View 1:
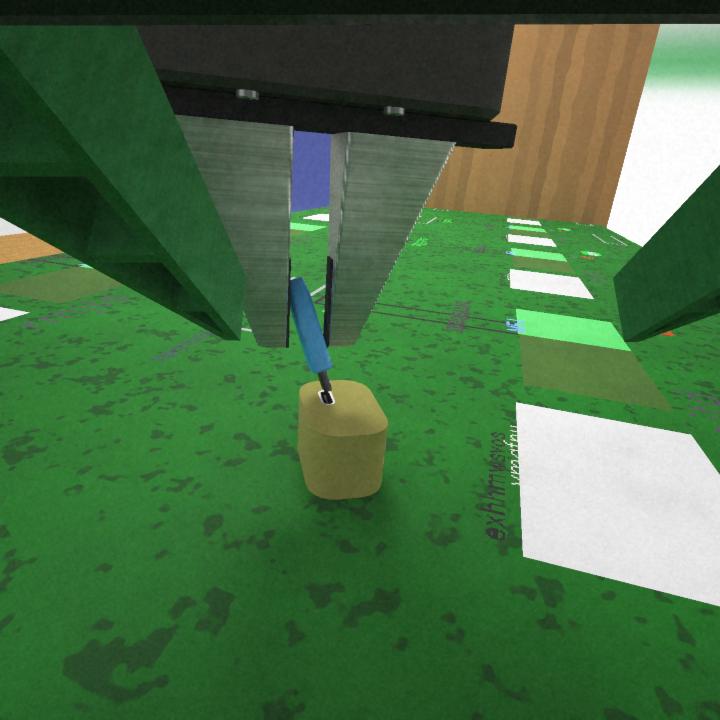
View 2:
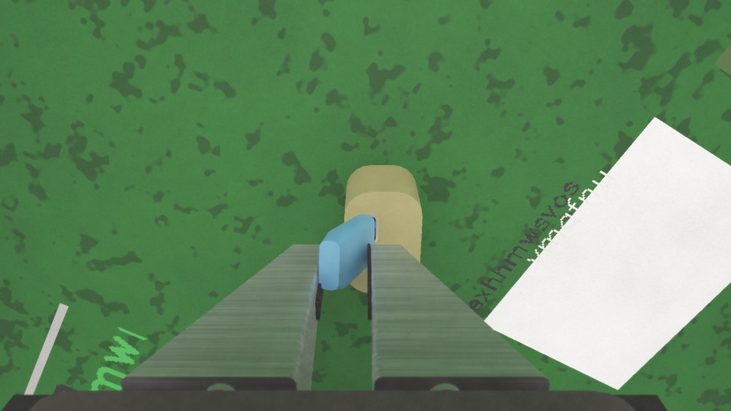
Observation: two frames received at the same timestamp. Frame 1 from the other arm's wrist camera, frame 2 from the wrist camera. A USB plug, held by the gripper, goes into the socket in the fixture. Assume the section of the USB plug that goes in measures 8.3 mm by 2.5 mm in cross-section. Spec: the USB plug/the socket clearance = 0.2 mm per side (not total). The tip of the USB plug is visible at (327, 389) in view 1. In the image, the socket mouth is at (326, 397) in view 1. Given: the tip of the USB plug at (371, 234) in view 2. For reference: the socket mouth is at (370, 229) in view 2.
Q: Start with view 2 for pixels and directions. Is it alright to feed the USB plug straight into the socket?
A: Not yet. Tilt the USB plug's back end 17 degrees right and 17 degrees away from the camera, pivoting on its leading end. Then slide it straight in.
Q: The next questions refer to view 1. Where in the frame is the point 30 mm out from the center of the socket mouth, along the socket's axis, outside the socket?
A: (331, 305)
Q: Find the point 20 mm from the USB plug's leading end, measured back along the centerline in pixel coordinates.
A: (308, 327)
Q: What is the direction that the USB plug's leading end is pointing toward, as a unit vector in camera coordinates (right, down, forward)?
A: [0.28, 0.94, 0.18]
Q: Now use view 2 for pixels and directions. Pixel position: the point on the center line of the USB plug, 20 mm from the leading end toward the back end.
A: (349, 250)
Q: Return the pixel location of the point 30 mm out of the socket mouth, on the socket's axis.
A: (372, 286)
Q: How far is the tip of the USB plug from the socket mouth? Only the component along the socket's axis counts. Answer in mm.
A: 2.9 mm
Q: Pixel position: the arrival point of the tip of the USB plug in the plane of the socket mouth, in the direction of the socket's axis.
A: (370, 229)
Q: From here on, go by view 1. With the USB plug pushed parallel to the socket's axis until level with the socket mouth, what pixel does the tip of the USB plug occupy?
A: (326, 397)
